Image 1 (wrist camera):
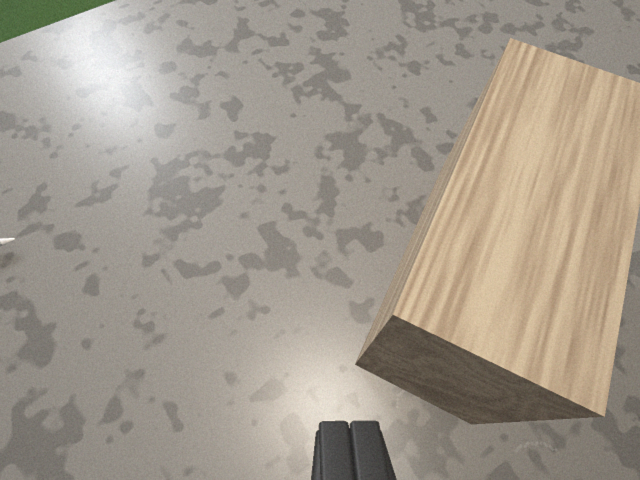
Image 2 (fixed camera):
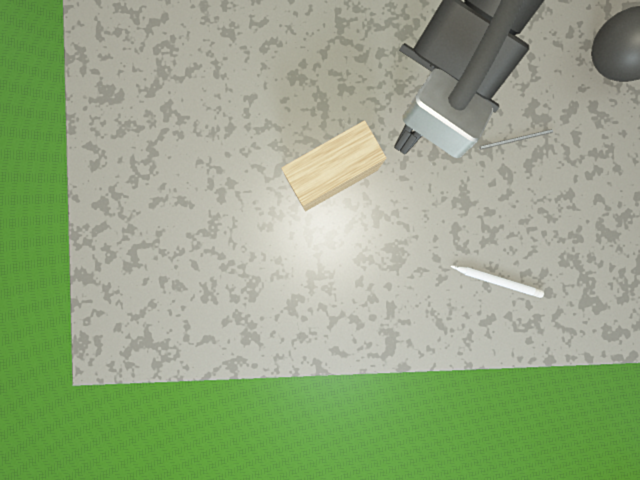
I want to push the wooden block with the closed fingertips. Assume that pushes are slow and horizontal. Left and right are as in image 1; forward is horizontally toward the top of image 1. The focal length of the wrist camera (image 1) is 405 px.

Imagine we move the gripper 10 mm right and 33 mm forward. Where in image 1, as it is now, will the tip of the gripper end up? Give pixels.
(384, 290)

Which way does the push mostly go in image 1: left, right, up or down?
up

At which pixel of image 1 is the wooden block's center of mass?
(489, 242)

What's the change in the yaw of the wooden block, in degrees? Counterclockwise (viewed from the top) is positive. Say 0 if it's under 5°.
-10

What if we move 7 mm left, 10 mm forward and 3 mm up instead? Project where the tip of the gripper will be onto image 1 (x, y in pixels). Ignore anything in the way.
(316, 384)

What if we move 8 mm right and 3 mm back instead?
(383, 453)

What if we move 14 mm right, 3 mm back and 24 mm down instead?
(391, 450)

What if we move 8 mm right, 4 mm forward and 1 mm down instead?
(382, 419)

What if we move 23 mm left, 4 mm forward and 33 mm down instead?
(256, 422)

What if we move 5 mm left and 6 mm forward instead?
(322, 405)
